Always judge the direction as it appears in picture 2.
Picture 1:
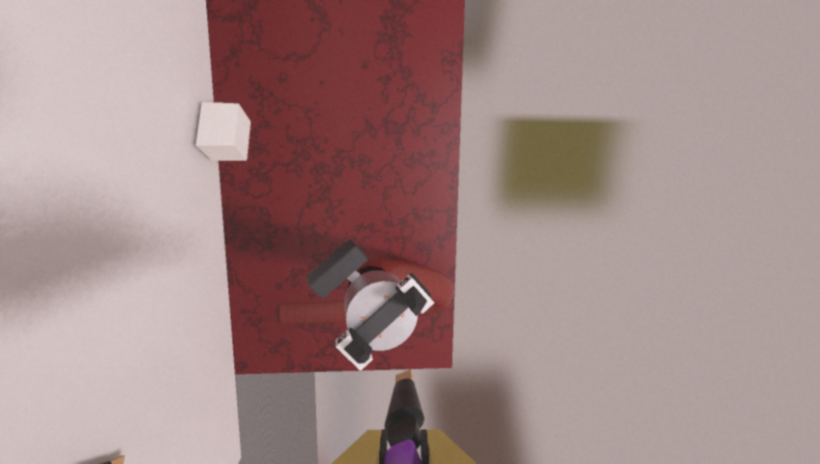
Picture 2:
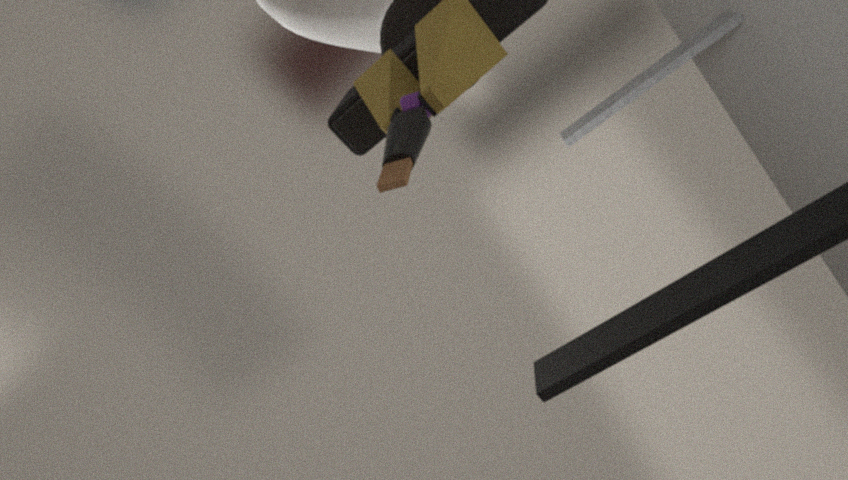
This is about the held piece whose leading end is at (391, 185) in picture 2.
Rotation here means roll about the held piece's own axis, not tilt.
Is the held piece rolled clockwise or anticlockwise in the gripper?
Clockwise

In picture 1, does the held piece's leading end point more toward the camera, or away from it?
Away

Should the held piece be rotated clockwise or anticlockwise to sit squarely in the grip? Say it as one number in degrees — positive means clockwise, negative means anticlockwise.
-22
